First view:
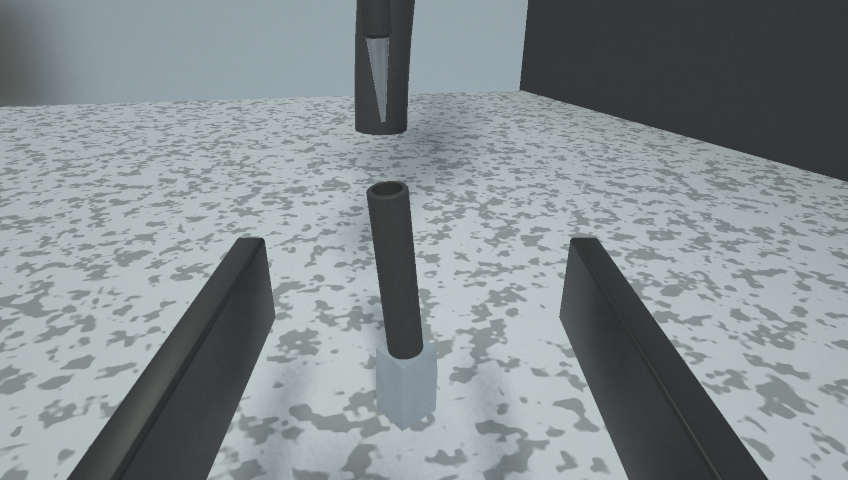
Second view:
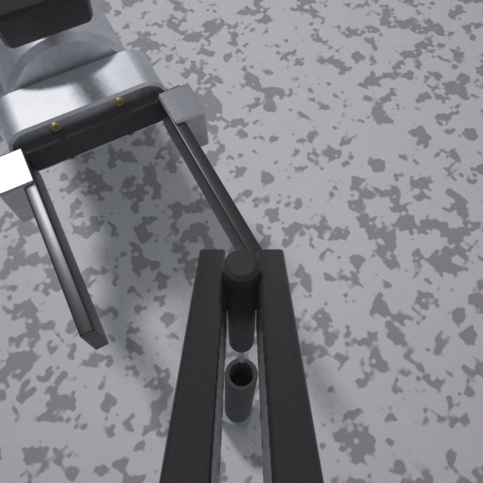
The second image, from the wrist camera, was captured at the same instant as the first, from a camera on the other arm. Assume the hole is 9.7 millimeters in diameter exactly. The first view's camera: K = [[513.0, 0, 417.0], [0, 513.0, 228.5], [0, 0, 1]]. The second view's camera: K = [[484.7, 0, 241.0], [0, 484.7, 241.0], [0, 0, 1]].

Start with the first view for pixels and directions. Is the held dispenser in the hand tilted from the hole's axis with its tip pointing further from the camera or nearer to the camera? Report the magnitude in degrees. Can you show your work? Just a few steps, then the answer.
Tip at [383, 121]
20 mm back along its center line: [378, 49]
If it were straight, that would be at [375, 49]
The difference has a component of 0.2 px further from the camera
At about 0.59 px/mm, that's 0.2 / 0.59 = 0.3 mm
Its back end leans asin(0.3 / 20) = 1° that way, so its tip points nearer to the camera
Answer: 1° nearer

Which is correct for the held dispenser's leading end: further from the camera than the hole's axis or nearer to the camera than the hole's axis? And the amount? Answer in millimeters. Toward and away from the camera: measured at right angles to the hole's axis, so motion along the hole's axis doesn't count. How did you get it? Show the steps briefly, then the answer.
The first view: tip at [383, 121], hole at [387, 188]
The second view: tip at [241, 361], hole at [241, 374]
Let g be the gap along the axis, d the offset away from the first view's camera, and s the offset to the right in the first view
s ≈ 1.1 mm
In the first view it looks 19.5 mm out along the axis: 0.92 g + 0.4 d = 19.5
In the second view it looks 4.4 mm out along the axis: 0.27 g - 0.75 d - 0.6 s = 4.4
Solving: g = 20.9 mm, d = 0.8 mm
Answer: 0.8 mm further

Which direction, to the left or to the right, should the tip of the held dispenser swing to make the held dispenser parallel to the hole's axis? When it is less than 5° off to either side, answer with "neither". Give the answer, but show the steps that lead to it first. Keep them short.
Tip at [383, 121]
20 mm back along its center line: [378, 49]
If it were straight, that would be at [375, 49]
The difference has a component of 3.2 px to the right
At about 3.67 px/mm, that's 3.2 / 3.67 = 0.9 mm
Its back end leans asin(0.9 / 20) = 3° that way, so its tip points to the left
Answer: neither
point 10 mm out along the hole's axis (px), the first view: [383, 158]
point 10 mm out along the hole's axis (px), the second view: [242, 366]
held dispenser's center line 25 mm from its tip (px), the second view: [241, 339]
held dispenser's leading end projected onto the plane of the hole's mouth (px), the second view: [239, 377]
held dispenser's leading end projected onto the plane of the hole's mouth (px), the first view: [390, 187]

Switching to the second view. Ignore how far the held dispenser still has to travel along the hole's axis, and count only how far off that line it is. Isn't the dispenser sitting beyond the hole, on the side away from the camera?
No
